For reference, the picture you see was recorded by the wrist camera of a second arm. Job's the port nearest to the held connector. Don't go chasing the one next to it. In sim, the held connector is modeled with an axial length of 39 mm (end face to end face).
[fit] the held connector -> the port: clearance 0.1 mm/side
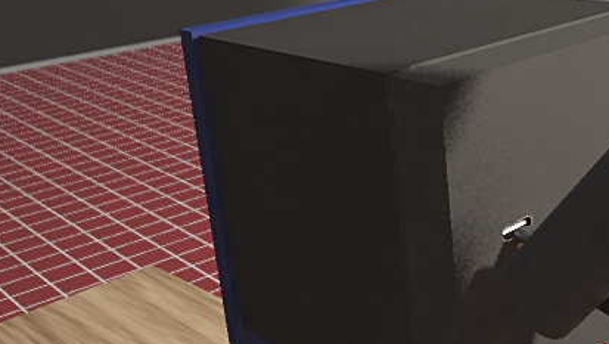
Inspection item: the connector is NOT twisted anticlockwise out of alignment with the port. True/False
True
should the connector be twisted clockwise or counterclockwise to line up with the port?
counterclockwise
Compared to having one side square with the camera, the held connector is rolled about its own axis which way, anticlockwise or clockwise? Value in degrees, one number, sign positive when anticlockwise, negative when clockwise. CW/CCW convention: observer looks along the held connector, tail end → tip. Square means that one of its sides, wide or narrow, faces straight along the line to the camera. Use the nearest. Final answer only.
26
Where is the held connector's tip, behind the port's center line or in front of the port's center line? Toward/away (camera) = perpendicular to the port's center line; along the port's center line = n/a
Behind
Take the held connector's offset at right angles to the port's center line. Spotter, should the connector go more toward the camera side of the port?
Yes
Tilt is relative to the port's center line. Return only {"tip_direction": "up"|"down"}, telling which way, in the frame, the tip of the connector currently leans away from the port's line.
{"tip_direction": "up"}
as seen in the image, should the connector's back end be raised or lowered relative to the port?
it should be raised.
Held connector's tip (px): (528, 230)
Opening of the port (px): (517, 228)
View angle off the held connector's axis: 52°
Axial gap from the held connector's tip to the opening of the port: 1.4 mm
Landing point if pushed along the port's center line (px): (523, 228)
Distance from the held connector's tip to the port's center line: 1.9 mm
